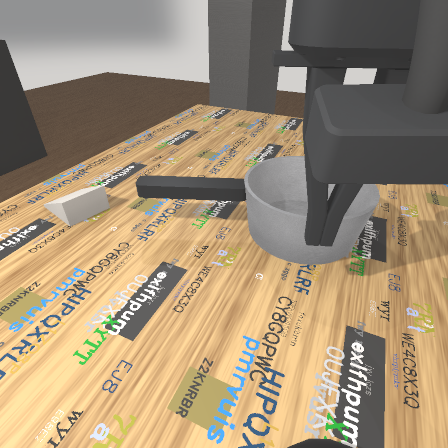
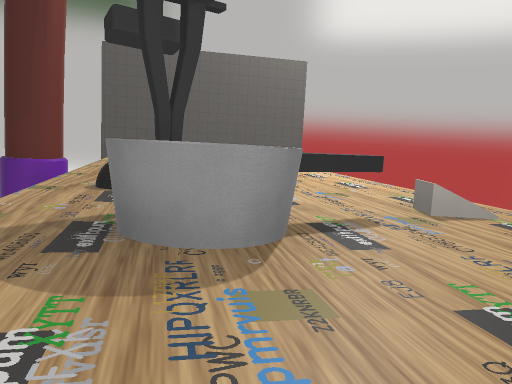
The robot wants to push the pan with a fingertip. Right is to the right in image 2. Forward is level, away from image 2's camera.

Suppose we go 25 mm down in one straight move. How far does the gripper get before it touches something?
All the way
